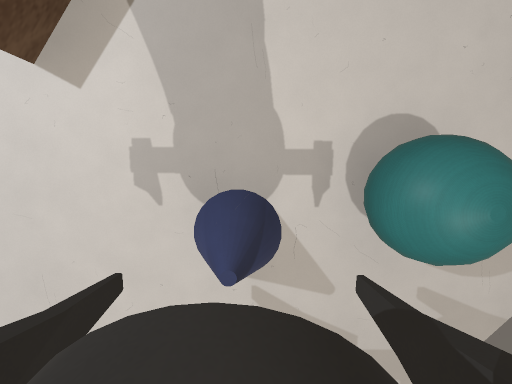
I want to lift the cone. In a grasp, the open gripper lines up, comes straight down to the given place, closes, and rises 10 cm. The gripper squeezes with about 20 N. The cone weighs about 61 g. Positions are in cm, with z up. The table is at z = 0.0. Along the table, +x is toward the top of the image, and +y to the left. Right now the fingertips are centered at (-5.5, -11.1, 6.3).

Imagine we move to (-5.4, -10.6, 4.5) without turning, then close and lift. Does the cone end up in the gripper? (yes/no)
yes

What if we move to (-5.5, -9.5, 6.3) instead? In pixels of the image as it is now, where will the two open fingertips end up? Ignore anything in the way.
(84, 281) and (318, 283)

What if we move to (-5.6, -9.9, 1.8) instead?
(143, 245) and (305, 246)

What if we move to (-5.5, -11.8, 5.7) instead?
(144, 275) and (365, 276)

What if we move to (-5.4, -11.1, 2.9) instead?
(154, 248) and (330, 250)

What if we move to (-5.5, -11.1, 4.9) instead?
(138, 266) and (343, 268)

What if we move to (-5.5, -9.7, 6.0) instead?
(92, 278) and (320, 280)
